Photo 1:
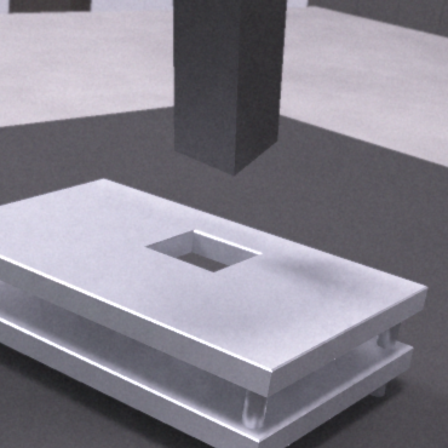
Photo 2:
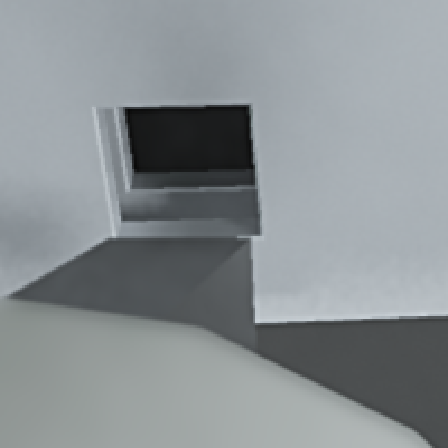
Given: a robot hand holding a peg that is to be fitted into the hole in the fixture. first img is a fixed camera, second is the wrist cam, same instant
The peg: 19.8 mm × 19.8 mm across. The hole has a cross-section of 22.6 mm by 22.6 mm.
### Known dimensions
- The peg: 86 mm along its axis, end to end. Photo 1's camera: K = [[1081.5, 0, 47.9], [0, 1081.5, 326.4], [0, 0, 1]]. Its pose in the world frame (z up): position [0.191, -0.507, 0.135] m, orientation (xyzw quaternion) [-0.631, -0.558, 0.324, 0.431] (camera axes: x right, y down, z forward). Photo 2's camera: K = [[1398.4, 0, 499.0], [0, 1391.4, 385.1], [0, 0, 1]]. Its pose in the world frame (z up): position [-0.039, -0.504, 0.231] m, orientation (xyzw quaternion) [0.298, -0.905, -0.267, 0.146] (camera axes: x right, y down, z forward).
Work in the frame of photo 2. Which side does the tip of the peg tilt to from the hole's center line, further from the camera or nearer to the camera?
further
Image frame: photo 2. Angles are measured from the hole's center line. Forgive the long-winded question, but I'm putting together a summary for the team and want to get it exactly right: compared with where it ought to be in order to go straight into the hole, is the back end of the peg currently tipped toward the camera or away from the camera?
Toward
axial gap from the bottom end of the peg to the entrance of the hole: 28.0 mm
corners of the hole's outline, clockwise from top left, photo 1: [146, 246], [194, 230], [260, 253], [213, 271]
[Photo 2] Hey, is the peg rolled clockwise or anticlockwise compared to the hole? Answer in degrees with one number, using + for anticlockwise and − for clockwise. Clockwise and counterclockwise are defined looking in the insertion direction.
0
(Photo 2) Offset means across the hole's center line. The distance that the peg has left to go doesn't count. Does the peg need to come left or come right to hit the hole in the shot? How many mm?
Left, 3.5 mm
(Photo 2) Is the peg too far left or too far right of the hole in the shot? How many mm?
Right, 3.5 mm
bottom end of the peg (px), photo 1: [225, 145]
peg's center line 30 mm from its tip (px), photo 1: [228, 46]
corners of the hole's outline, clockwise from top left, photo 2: [95, 109], [249, 105], [261, 237], [116, 242]
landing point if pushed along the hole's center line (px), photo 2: [198, 214]
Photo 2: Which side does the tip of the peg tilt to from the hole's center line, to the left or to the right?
right
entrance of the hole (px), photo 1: [203, 250]
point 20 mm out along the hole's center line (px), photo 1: [213, 180]
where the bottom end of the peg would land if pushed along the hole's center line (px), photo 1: [211, 242]
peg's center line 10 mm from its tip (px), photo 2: [168, 322]
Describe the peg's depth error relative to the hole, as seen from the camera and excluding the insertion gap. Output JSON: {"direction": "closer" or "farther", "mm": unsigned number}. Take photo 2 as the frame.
{"direction": "farther", "mm": 6.1}
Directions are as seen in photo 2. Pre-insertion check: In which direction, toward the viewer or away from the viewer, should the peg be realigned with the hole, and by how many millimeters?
Toward the viewer, 6.1 mm
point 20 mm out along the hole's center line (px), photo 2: [169, 238]
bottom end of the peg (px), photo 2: [184, 307]
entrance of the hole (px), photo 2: [181, 175]
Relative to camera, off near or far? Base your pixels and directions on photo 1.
Far
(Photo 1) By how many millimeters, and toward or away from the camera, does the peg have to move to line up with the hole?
6.7 mm toward the camera.
